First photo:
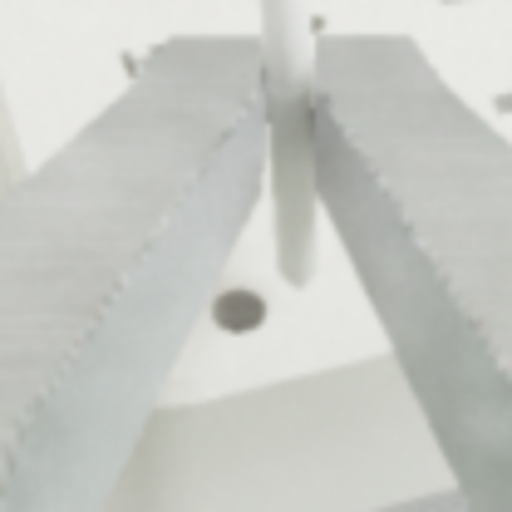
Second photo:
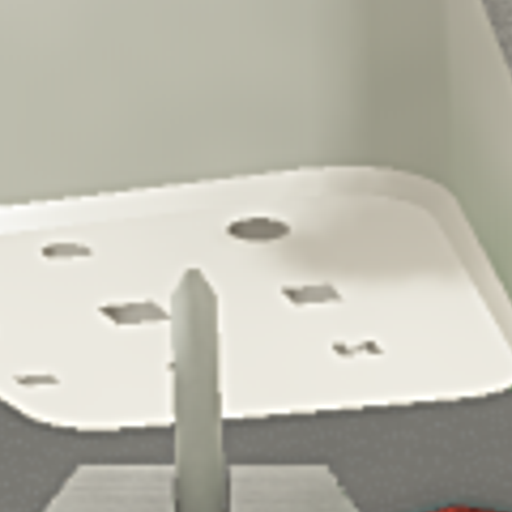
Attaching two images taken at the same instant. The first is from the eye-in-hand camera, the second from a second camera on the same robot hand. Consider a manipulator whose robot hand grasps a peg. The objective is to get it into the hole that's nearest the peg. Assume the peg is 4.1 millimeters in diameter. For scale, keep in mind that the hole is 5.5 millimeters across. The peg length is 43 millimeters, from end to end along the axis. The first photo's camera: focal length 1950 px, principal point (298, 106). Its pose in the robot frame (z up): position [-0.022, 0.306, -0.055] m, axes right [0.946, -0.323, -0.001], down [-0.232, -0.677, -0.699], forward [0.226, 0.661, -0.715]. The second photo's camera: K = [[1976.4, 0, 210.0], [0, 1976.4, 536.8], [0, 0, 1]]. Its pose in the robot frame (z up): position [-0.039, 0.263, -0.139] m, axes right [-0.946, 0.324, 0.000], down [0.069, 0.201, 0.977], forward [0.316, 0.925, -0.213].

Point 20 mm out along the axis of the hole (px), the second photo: (259, 451)
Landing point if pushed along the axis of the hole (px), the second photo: (192, 230)
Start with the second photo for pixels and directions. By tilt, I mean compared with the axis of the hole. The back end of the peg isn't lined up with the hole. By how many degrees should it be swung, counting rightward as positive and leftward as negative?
-2°
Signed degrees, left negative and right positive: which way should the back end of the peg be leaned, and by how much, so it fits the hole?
-2°
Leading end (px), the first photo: (299, 285)
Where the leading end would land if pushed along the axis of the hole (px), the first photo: (299, 309)
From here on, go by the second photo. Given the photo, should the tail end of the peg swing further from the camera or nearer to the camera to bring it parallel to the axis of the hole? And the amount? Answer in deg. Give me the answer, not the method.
Nearer, 2°
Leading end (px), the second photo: (192, 270)
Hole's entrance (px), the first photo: (239, 311)
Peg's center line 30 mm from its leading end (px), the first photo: (286, 49)
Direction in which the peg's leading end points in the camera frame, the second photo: [-0.03, -0.98, 0.18]
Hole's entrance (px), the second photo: (258, 229)
